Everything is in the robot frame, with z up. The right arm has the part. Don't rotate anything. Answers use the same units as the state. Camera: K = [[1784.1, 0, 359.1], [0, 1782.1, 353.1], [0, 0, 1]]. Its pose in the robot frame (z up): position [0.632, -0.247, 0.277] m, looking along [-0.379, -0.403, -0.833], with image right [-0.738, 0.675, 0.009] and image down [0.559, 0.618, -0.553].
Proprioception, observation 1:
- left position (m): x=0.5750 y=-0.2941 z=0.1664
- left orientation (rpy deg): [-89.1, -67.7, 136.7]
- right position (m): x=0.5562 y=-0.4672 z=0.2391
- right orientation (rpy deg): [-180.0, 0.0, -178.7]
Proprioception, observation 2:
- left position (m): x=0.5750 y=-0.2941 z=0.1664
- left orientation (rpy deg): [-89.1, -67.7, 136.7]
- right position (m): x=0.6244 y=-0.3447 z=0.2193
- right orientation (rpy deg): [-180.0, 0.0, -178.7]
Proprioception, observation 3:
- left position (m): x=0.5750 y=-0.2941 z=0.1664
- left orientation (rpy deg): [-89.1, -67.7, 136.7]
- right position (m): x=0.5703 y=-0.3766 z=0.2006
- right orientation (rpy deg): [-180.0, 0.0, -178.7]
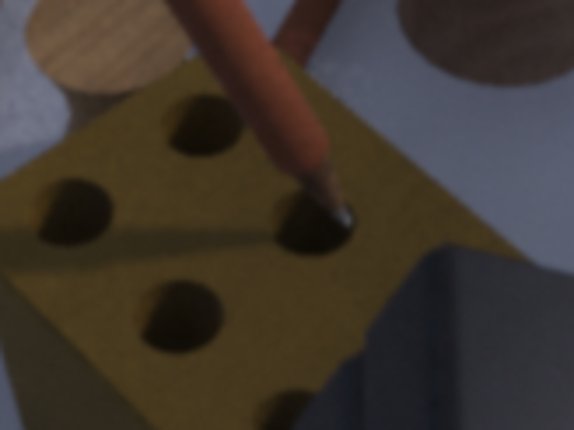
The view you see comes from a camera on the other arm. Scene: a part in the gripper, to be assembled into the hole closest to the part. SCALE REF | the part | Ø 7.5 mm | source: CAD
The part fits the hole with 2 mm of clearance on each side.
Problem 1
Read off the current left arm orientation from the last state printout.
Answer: [-89.1, -67.7, 136.7]
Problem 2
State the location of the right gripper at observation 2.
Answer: x=0.6244 y=-0.3447 z=0.2193
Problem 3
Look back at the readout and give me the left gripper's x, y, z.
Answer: x=0.5750 y=-0.2941 z=0.1664
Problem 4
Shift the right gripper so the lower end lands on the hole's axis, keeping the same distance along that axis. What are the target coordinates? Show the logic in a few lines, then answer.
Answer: Now at x=0.5703 y=-0.3766 z=0.2006
Move by x=0.0023 y=-0.0044 z=0.0000
x: 0.5703 + 0.0023 = 0.5726
y: -0.3766 - 0.0044 = -0.3810
z: 0.2006 + 0.0000 = 0.2006
Answer: x=0.5726 y=-0.3810 z=0.2006
